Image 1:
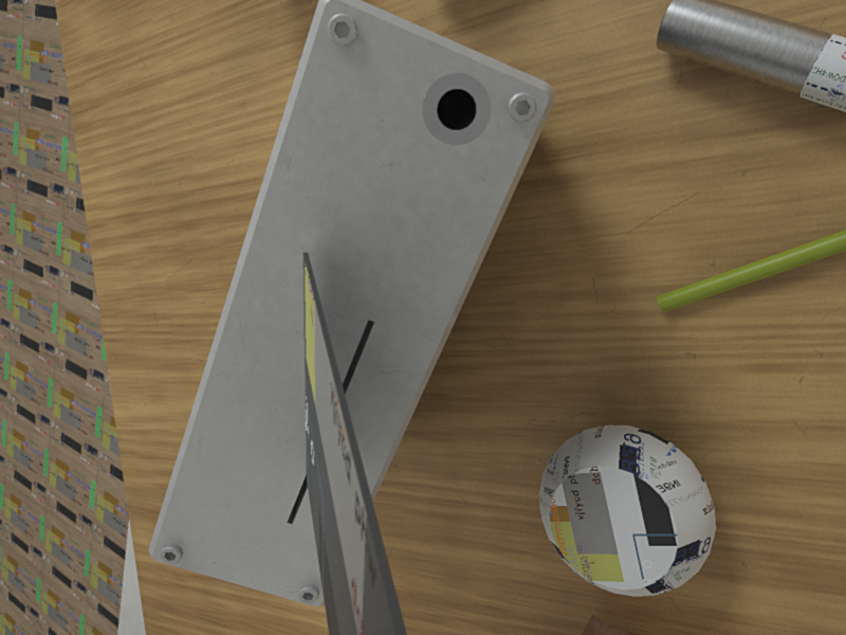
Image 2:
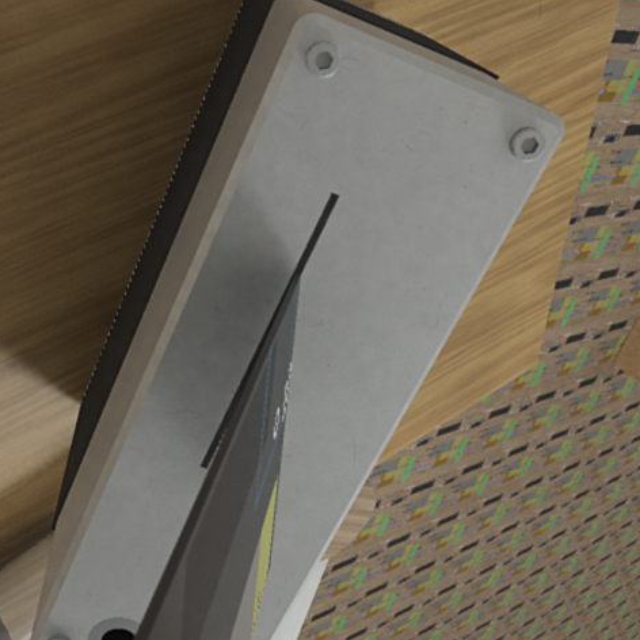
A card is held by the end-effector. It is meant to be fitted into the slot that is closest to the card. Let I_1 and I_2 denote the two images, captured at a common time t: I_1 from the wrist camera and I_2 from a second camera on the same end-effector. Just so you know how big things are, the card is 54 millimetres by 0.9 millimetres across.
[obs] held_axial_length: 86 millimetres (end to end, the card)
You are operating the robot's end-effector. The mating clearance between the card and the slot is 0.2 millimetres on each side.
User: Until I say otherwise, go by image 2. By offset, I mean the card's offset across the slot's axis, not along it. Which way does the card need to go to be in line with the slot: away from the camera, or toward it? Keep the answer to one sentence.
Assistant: It needs to go toward the camera.
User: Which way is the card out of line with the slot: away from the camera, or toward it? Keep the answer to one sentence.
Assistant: It is out of line away from the camera.
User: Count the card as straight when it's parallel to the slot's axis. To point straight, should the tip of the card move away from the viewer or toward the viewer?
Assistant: toward
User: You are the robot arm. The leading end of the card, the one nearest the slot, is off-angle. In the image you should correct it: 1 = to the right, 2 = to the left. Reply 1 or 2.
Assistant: 2
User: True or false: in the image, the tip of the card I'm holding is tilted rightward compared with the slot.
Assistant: True
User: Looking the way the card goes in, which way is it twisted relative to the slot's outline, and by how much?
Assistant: Counterclockwise, 19°
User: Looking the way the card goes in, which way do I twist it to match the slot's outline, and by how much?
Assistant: Clockwise, 19°
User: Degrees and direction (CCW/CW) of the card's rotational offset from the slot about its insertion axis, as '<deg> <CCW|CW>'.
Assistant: 19 CCW
